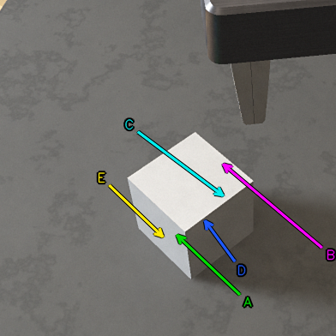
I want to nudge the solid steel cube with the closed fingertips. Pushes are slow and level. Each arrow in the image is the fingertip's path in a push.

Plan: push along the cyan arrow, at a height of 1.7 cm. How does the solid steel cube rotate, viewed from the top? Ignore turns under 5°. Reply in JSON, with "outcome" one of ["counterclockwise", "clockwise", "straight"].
{"outcome": "clockwise"}
